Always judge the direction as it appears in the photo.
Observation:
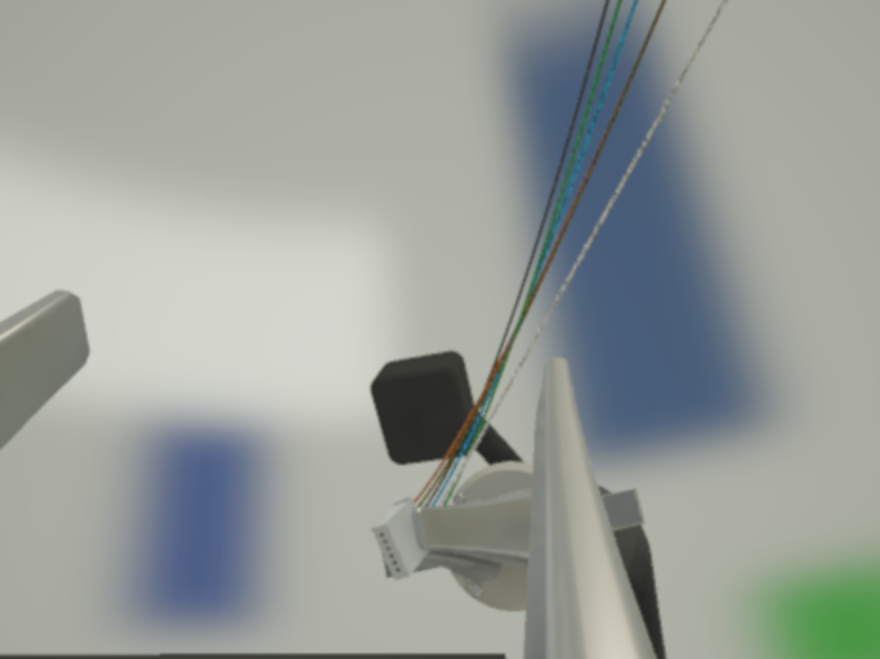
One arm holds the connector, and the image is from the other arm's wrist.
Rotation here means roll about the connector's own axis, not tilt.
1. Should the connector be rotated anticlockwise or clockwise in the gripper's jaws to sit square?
Clockwise
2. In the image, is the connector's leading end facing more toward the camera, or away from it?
Toward
